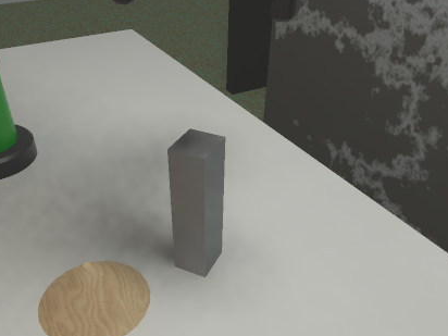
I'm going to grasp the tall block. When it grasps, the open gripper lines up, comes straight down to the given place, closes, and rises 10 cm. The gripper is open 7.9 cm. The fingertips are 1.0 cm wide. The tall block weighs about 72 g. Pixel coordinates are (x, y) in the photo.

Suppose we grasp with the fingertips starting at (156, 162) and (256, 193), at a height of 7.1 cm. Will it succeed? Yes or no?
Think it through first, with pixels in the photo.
Way in: clear.
The fingers overlap it by 3.2 cm from their tips.
Width at the pads: 2.5 cm
Once gripped, the pads press on it head-on.
Weight: about 72 g
Center of mass: (198, 207), 1.1 cm horizontally from the middle of where it's gripped
The pads can hold that.
Answer: Yes
